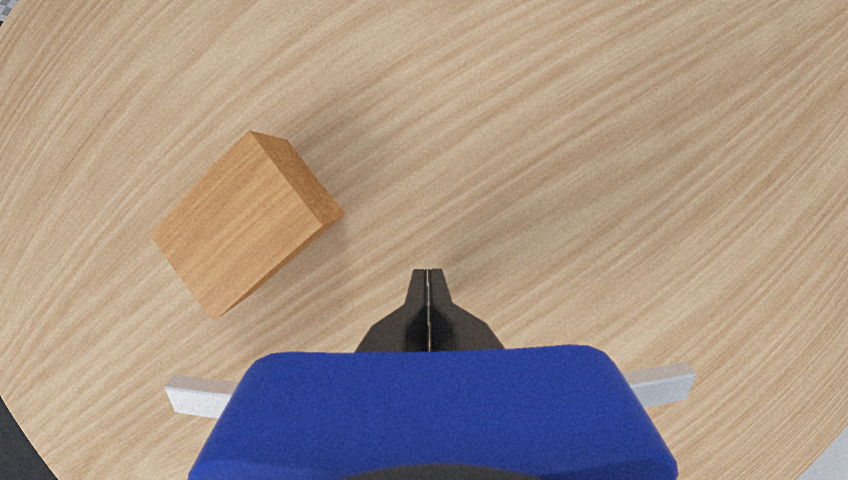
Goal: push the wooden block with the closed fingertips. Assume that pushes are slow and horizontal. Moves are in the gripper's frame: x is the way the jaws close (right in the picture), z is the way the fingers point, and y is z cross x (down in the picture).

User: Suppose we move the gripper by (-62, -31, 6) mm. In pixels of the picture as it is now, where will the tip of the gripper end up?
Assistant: (247, 207)

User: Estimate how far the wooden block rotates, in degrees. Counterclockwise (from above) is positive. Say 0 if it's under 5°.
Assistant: 43
